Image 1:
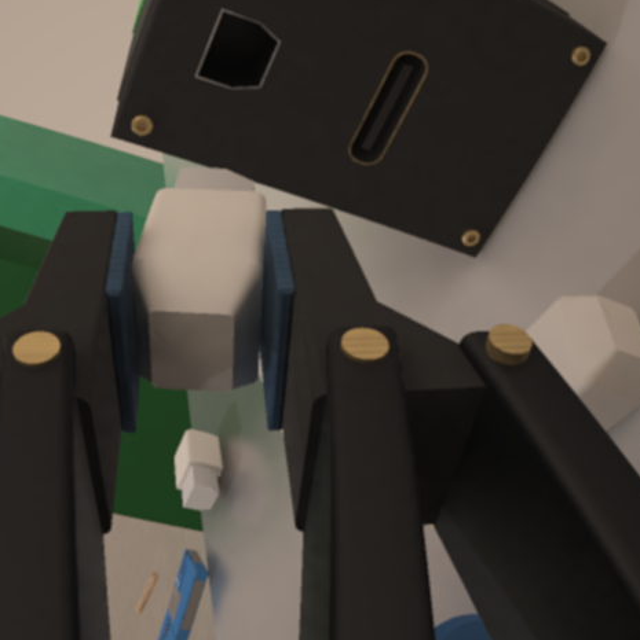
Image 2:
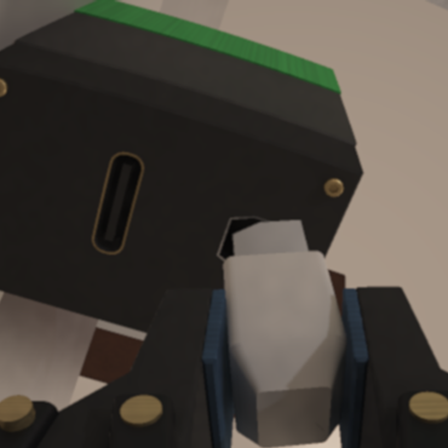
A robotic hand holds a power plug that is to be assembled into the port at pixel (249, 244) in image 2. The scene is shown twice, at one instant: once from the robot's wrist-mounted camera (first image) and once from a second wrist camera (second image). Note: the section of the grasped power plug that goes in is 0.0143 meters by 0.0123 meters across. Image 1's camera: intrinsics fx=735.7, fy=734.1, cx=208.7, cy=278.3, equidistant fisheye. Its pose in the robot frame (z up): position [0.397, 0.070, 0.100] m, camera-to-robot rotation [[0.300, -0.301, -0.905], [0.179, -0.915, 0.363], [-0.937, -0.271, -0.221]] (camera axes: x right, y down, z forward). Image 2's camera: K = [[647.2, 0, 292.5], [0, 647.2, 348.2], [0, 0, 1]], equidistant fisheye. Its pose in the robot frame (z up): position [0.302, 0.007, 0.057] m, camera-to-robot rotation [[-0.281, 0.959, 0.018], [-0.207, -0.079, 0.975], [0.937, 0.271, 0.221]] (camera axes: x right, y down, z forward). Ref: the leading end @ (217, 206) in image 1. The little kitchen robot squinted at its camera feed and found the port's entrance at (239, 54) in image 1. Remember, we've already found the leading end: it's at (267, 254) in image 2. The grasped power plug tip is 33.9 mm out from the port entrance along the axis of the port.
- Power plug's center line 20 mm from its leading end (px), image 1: (207, 265)
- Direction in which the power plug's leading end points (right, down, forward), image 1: [0.09, -0.52, 0.85]
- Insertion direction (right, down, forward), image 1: [-0.02, -0.60, 0.80]
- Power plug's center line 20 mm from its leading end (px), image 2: (278, 322)
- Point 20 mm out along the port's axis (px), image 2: (245, 287)
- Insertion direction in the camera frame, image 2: [-0.02, -0.60, 0.80]
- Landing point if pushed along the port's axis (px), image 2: (269, 185)
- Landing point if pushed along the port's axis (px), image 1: (213, 123)

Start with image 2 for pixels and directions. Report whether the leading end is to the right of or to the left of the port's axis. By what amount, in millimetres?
Right, 3.9 mm

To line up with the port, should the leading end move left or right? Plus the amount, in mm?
Left, 3.9 mm

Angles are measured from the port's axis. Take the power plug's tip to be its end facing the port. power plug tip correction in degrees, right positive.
6

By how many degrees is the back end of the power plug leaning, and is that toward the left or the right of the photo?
6°, toward the right.

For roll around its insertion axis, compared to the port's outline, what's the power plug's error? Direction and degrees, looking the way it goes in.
Counterclockwise 21°

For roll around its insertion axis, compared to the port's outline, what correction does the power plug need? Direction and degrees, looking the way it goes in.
Clockwise 21°

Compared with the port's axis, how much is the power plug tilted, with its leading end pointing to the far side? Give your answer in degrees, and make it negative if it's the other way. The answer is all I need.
-5

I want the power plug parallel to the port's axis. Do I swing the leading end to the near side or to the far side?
Far side

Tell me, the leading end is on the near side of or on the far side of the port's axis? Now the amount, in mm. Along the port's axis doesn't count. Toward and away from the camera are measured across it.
Near side, 15.9 mm

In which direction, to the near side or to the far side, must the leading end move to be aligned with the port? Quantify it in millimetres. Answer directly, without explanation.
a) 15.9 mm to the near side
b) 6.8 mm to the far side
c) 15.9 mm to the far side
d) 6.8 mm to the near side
c

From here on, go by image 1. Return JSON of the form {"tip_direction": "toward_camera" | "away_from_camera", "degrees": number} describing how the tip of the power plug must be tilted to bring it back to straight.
{"tip_direction": "toward_camera", "degrees": 6}

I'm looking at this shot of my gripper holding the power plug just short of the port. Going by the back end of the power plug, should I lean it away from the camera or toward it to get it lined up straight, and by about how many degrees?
Away from the camera, 6°
